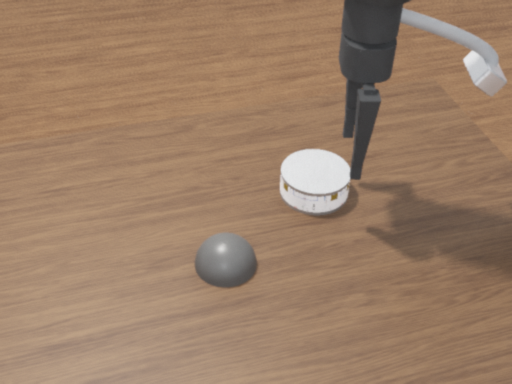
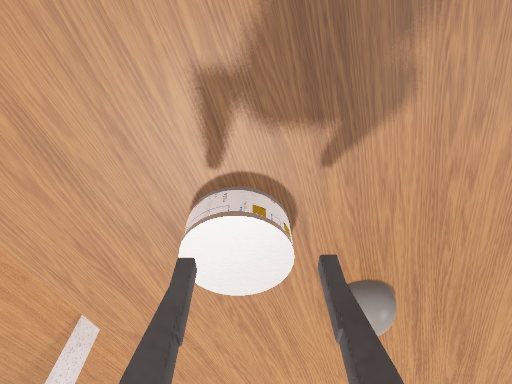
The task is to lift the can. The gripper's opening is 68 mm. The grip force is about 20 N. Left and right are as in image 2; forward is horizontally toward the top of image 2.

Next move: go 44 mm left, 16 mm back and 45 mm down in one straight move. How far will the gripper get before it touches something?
About 52 mm
